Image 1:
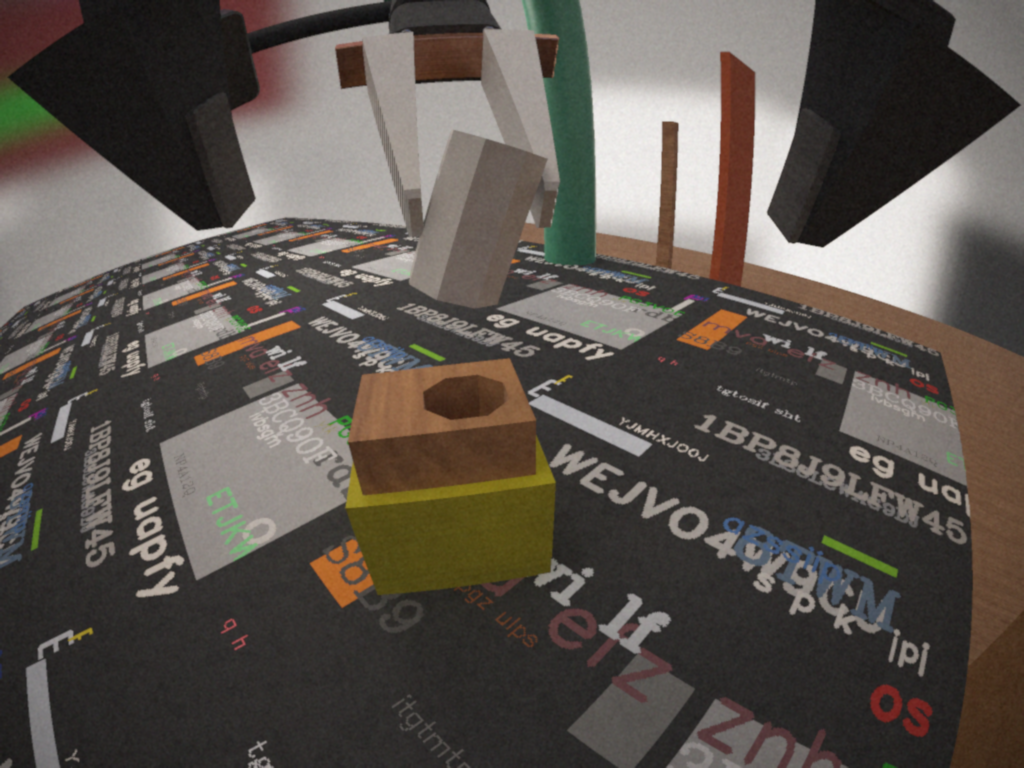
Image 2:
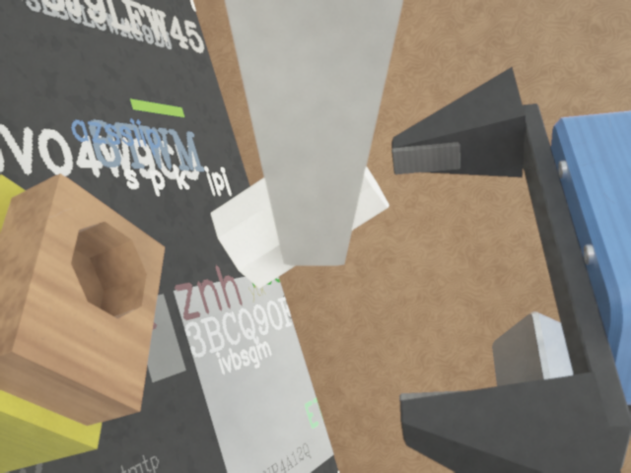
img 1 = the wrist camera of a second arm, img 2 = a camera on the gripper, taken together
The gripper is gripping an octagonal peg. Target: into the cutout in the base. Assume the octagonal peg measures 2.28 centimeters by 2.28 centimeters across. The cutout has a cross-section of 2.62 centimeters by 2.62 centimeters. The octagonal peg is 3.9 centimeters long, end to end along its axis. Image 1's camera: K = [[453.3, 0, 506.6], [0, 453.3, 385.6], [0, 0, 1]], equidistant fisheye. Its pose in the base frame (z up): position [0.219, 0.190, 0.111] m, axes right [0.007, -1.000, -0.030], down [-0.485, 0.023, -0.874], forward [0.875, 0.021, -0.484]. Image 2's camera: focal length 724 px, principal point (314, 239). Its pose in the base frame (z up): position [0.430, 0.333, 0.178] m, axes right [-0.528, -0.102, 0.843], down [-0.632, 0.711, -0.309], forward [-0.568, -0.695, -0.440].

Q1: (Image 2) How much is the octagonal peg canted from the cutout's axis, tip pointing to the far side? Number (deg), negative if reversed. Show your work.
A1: If it were straight, the octagonal peg would be seen about 58° from end-on
It's seen about 75° from end-on
Its tail end leans 75 - 58 = 17° to the far side, so its tip points to the near side
=> -17

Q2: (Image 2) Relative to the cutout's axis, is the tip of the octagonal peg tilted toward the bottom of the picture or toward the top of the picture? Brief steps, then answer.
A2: Tip at (239, 248)
10 mm back along its center line: (270, 228)
If it were straight, that would be at (270, 236)
The difference has a component of 7.6 px toward the top of the picture
At about 3.89 px/mm, that's 7.6 / 3.89 = 2.0 mm
Its tail end leans asin(2.0 / 10) = 12° that way, so its tip points toward the bottom of the picture
=> down

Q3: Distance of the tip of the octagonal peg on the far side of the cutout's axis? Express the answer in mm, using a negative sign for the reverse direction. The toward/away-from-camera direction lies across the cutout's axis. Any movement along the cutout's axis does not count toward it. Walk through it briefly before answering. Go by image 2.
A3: Image 2: tip at (239, 248), cutout at (111, 269)
Image 1: tip at (452, 287), cutout at (465, 395)
Let g be the gap along the axis, d the offset away from image 2's camera, and s the offset downward in image 2
s ≈ 7.4 mm
In image 2 it looks 31.8 mm out along the axis: 0.75 g + 0.66 d - 0.02 s = 31.8
In image 1 it looks 27.9 mm out along the axis: 0.87 g - 0.35 d - 0.36 s = 27.9
Solving: g = 37.5 mm, d = 5.8 mm
=> 5.8
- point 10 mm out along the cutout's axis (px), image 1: (462, 366)
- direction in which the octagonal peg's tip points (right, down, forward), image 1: [-0.31, 0.83, 0.47]
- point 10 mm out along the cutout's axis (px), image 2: (137, 258)
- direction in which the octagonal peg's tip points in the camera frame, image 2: [-0.83, 0.53, 0.17]
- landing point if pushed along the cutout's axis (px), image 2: (134, 288)
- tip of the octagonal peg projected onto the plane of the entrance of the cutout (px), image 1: (463, 411)
